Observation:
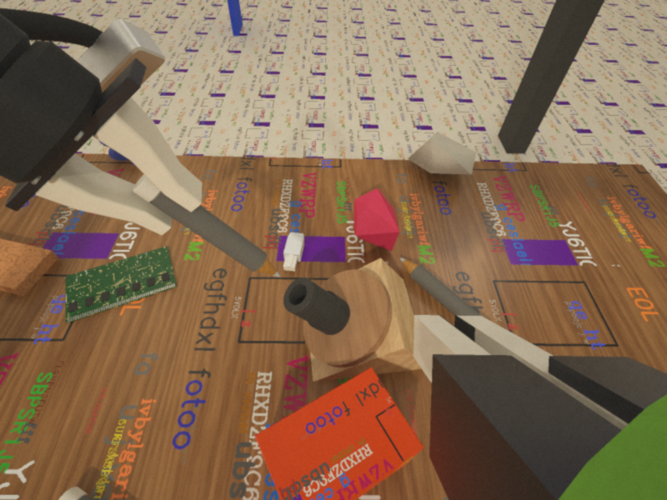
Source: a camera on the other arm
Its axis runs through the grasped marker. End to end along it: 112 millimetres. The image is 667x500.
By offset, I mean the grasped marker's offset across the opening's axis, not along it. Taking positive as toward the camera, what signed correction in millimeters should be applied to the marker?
+6.4 mm
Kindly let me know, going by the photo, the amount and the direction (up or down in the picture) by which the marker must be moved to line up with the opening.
Down, 4.4 mm
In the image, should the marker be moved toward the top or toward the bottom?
Bottom
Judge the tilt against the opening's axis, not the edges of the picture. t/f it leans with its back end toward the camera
false
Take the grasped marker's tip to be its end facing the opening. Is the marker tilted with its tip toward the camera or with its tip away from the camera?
It's tilted 8.8° with its tip toward the camera.
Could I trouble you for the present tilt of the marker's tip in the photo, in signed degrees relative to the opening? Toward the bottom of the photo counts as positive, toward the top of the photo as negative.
+2.5°
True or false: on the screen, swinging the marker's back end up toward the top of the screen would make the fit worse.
True
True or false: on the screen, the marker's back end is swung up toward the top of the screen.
True
